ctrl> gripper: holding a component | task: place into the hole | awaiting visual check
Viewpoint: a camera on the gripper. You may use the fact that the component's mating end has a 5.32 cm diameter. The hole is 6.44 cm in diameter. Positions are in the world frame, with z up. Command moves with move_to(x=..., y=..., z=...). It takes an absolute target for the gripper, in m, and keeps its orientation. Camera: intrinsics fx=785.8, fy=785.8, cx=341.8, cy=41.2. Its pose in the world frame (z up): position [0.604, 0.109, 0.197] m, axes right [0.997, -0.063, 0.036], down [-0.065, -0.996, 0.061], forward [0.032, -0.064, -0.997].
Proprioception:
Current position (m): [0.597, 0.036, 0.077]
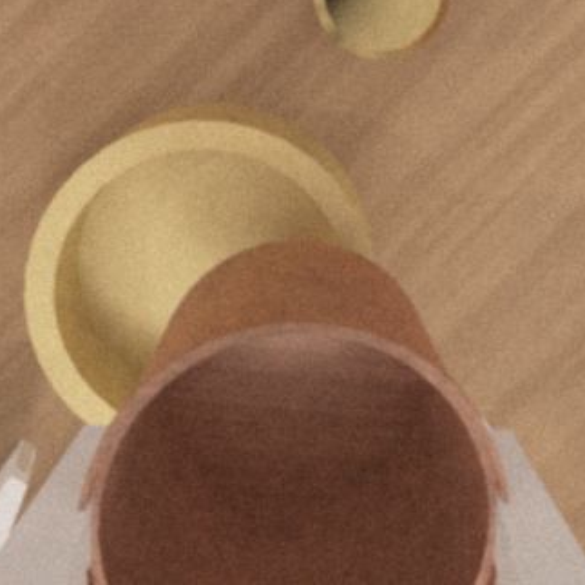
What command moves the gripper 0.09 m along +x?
move_to(x=0.687, y=0.036, z=0.077)

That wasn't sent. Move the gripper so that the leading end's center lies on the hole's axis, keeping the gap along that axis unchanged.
move_to(x=0.577, y=0.045, z=0.077)
